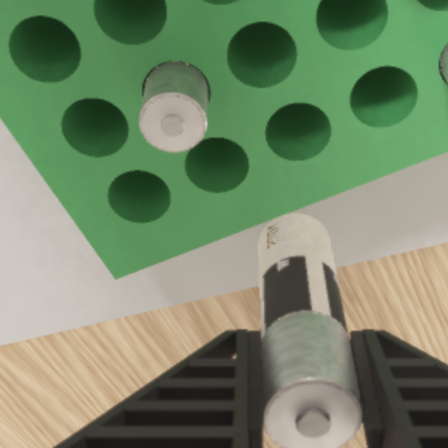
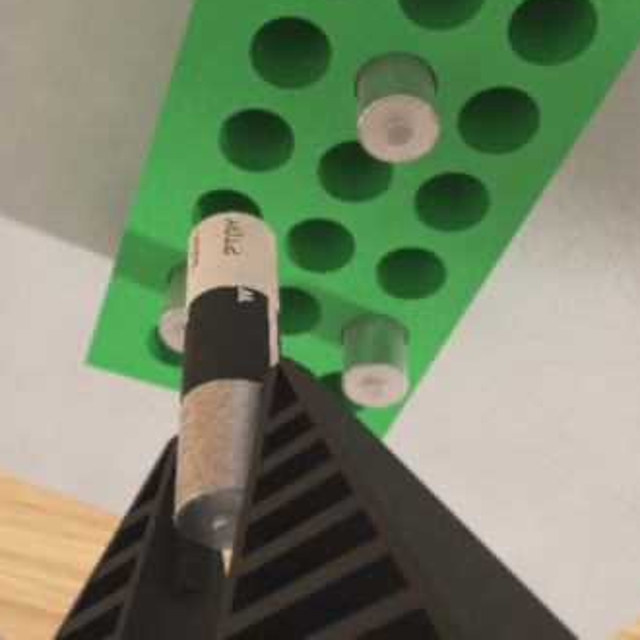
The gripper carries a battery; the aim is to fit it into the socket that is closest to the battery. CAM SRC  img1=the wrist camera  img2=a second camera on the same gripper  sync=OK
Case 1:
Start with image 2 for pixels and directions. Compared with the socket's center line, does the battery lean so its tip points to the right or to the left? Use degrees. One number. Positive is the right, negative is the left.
-7
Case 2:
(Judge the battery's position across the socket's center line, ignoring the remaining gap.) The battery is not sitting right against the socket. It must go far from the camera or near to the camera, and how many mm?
Far from the camera, by 5 mm.
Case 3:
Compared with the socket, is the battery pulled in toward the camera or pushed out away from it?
Pulled in
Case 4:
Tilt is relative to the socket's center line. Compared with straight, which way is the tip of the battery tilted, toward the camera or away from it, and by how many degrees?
Toward the camera, 3°
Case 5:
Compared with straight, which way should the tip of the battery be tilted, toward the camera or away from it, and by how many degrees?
Away from the camera, 3°
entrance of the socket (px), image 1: [298, 132]
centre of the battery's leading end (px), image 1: [294, 244]
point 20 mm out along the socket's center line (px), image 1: [305, 176]
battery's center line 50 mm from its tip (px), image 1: [312, 419]
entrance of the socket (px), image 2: [256, 141]
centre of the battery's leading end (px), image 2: [232, 243]
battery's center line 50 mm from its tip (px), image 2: [231, 522]
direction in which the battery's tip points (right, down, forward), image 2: [0.00, -0.63, 0.77]
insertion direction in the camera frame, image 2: [0.11, -0.58, 0.81]
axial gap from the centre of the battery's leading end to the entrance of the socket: 39 mm
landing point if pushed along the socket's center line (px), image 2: [254, 118]
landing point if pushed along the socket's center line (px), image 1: [281, 147]
